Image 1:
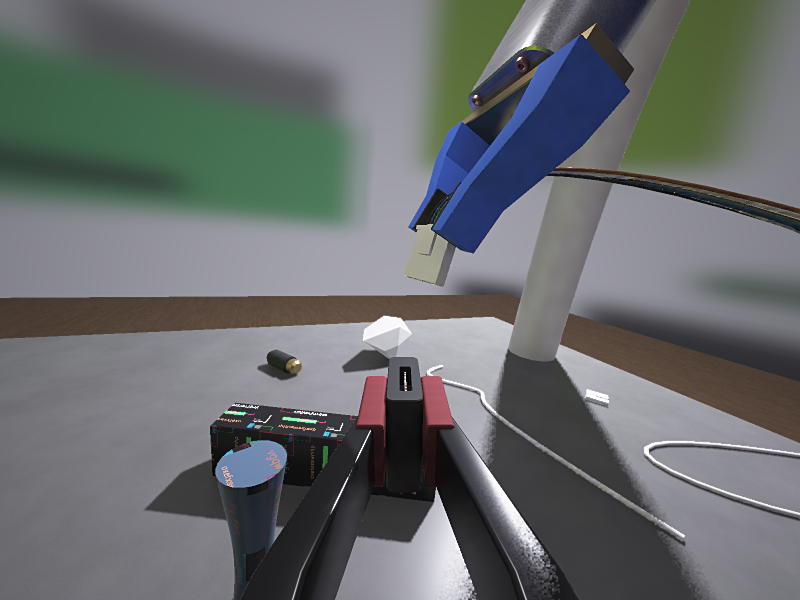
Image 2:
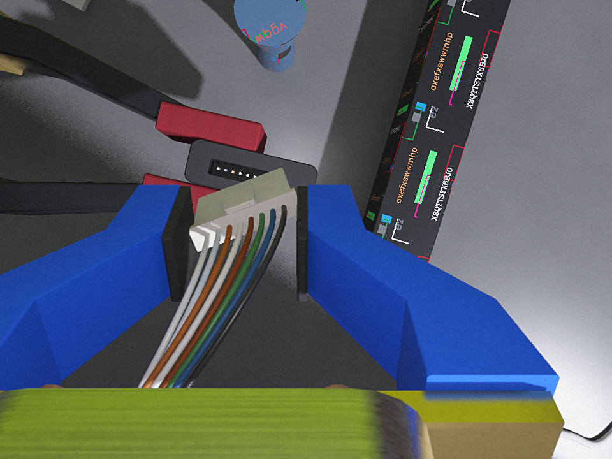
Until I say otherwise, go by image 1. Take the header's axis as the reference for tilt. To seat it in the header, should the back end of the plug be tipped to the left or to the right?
left
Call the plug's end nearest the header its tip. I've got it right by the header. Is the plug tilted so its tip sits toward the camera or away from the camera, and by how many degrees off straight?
Tip toward the camera, 10°
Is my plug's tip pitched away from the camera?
No.
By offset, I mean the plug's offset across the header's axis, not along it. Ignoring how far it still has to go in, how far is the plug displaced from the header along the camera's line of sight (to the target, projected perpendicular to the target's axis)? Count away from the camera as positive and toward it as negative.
+5 mm
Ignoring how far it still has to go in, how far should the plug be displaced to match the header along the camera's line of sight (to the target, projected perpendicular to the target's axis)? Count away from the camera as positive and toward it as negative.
-5 mm
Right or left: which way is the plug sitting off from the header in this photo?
right
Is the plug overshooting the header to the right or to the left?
right
